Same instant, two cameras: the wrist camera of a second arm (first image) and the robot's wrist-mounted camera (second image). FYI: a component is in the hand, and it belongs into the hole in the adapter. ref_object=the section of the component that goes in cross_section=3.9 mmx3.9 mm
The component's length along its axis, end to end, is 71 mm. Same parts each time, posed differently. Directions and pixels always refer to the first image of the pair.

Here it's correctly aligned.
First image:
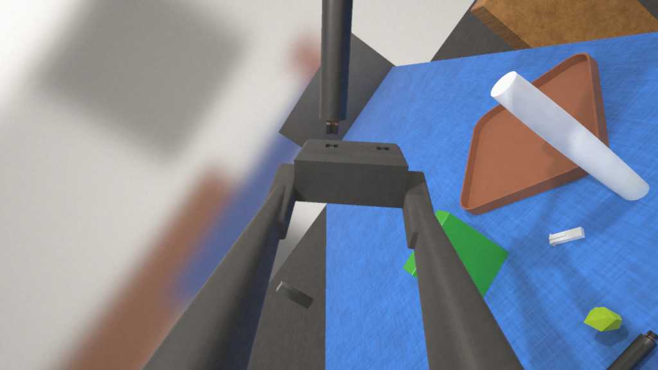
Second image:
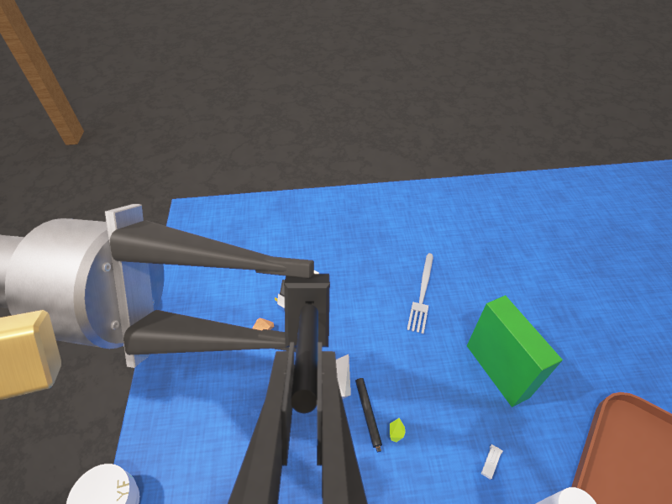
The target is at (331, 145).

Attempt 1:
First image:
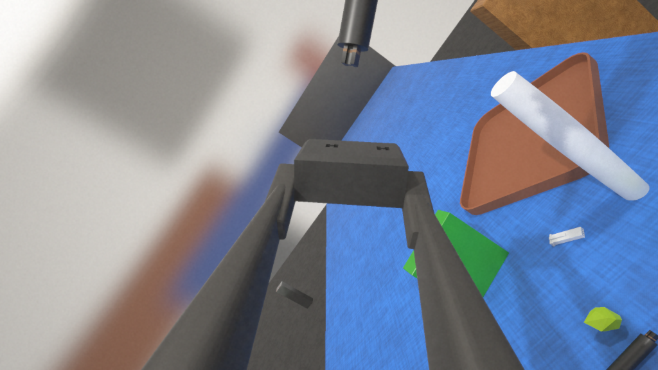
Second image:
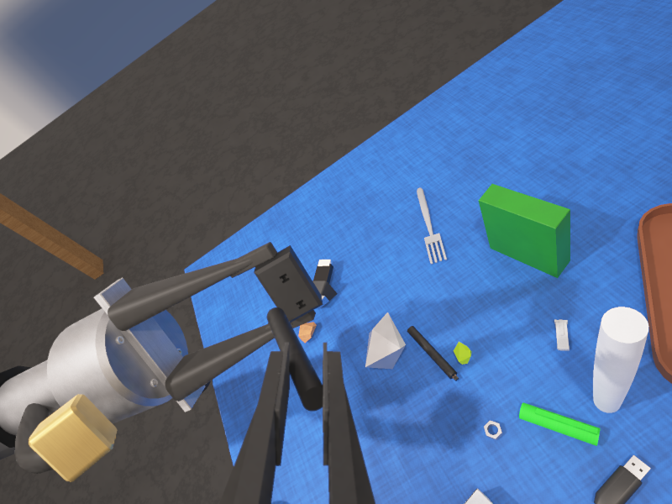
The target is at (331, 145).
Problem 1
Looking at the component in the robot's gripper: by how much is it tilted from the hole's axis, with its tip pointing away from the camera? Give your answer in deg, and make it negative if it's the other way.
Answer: -11
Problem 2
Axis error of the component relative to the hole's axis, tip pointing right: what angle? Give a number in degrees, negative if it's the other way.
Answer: -8
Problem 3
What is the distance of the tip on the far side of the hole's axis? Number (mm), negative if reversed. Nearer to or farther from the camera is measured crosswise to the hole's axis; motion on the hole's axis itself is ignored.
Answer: -7.9
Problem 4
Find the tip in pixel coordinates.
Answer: (349, 65)
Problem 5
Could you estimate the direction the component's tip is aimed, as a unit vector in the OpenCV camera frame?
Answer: [-0.18, 0.97, 0.19]
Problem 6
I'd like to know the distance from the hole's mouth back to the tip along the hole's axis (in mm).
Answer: 26.2 mm

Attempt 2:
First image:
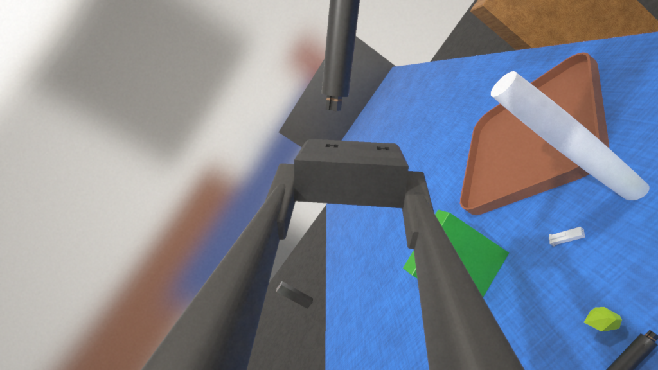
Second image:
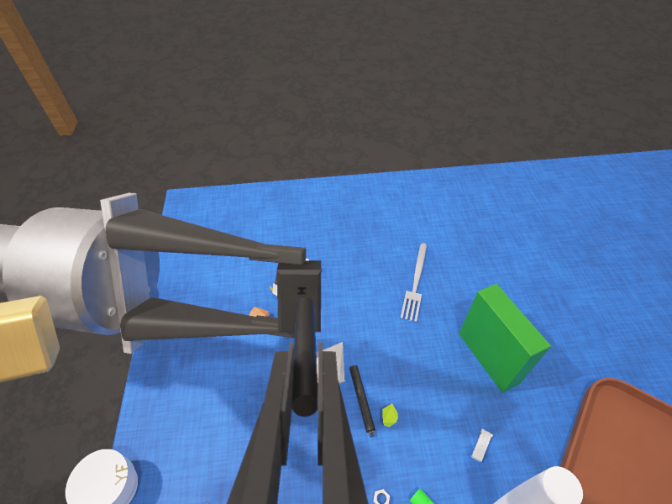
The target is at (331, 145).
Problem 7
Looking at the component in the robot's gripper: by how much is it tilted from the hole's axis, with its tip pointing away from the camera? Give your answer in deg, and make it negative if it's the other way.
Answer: -1
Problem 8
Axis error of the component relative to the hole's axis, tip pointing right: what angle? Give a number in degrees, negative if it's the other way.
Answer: -4
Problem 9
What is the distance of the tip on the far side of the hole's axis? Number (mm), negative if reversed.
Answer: 1.9
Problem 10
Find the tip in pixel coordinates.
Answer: (333, 110)
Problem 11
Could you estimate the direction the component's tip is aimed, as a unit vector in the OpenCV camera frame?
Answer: [-0.10, 0.93, 0.35]
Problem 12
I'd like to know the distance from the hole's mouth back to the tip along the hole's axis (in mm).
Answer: 11.7 mm

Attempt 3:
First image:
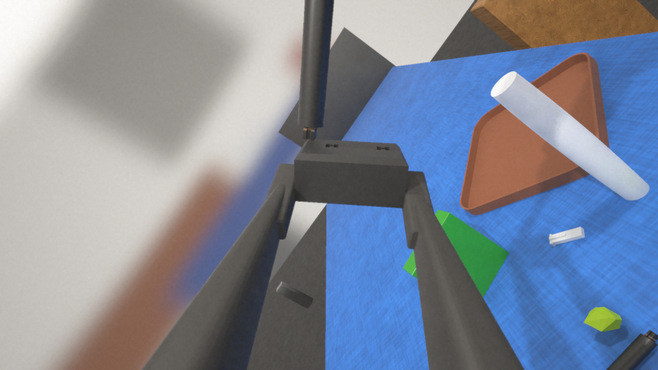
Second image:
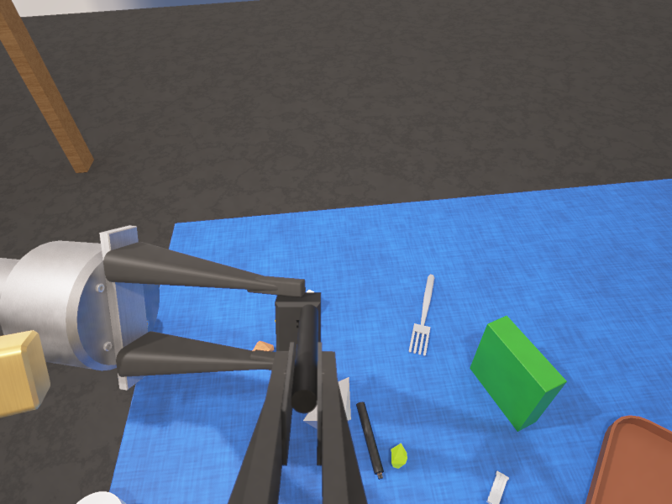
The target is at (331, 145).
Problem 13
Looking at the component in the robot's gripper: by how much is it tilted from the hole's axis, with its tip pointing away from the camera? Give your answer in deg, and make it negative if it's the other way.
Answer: 0
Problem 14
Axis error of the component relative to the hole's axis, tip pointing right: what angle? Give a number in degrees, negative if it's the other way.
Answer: -3
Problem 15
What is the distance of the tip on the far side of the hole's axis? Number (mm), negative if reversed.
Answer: 5.2
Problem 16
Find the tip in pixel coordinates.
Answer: (309, 138)
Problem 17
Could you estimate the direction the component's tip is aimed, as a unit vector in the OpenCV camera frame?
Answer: [-0.09, 0.93, 0.36]
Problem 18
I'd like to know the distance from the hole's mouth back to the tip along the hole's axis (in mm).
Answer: 0.9 mm
